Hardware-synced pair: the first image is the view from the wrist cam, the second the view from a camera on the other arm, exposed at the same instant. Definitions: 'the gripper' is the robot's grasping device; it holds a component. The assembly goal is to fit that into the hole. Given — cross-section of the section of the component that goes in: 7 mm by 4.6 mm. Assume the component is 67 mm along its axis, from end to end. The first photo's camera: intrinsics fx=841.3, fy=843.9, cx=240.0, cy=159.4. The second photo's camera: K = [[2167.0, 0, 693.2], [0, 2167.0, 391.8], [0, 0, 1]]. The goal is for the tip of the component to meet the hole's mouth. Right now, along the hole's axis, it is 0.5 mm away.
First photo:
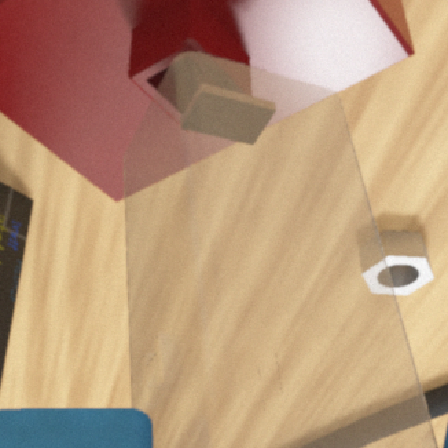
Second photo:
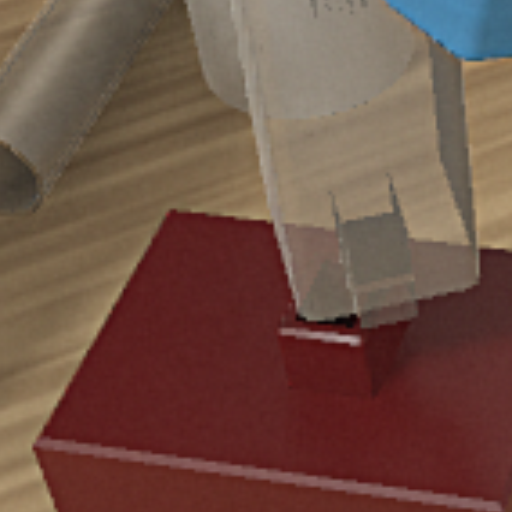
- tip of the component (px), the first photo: (222, 77)
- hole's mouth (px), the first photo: (191, 91)
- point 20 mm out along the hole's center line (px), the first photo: (187, 272)
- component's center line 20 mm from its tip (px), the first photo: (249, 260)
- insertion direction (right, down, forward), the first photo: [-0.03, -0.74, 0.67]
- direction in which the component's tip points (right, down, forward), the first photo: [-0.12, -0.74, 0.66]
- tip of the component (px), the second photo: (380, 293)
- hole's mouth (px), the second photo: (338, 293)
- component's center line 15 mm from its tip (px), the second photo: (361, 157)
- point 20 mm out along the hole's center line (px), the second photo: (296, 95)
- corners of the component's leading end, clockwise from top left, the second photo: (342, 269), (398, 257), (418, 318), (361, 331)
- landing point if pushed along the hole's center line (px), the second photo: (381, 298)
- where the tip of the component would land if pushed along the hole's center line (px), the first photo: (222, 74)
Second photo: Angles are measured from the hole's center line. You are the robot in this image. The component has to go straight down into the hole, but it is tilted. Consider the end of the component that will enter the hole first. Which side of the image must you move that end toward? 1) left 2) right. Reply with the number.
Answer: 2
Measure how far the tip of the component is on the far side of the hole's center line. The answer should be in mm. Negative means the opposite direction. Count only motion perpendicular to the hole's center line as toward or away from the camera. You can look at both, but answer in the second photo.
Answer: -1.5
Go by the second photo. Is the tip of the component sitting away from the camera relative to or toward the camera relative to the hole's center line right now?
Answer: toward
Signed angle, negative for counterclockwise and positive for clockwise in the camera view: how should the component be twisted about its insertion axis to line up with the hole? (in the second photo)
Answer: 30°
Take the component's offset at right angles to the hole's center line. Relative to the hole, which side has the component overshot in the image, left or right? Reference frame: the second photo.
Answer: Right
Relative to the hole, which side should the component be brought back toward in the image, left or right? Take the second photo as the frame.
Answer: Left
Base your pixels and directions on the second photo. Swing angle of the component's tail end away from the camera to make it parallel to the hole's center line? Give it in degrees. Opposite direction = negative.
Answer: +5
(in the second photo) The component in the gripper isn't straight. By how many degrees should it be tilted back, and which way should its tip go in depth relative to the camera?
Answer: 5°, tip toward the camera
